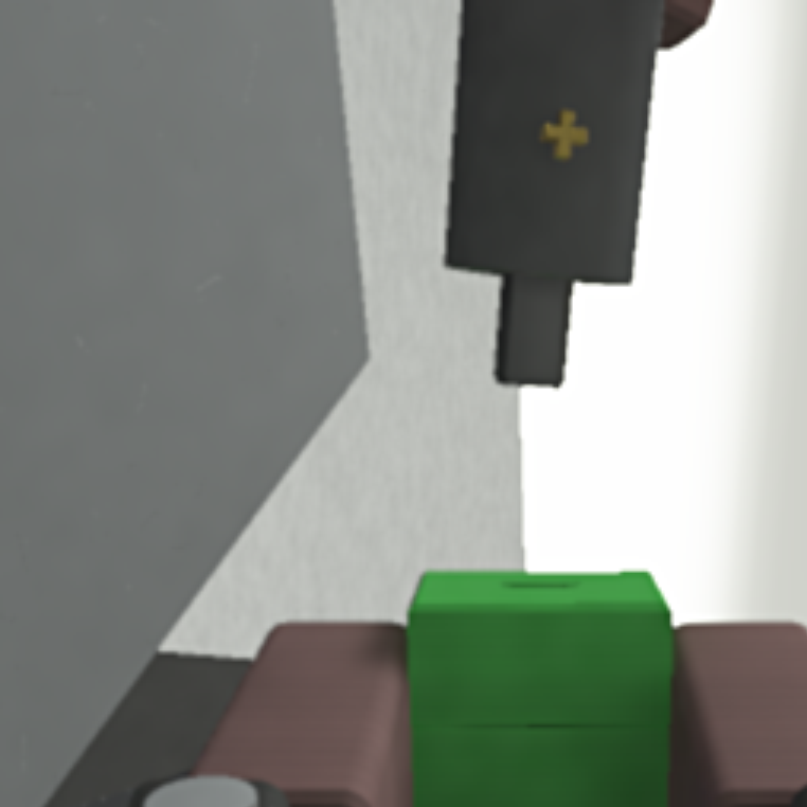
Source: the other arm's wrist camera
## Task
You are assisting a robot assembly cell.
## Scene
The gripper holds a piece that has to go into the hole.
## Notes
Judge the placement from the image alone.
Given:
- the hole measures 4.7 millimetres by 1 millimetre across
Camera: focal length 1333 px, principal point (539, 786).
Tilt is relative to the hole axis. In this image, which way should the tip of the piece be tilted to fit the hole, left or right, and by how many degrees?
Right, 5 degrees
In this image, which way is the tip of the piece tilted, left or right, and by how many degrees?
Left, 5 degrees
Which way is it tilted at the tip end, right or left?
left
